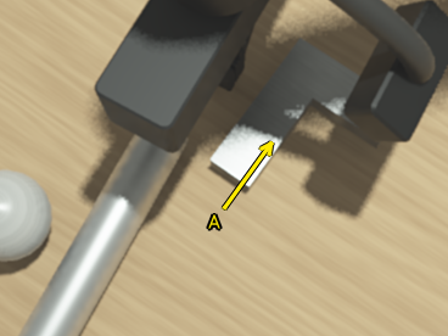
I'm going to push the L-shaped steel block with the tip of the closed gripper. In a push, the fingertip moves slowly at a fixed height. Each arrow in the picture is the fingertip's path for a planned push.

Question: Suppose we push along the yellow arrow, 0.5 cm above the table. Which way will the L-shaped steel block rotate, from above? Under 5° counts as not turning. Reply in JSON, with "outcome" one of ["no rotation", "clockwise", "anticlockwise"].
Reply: {"outcome": "no rotation"}
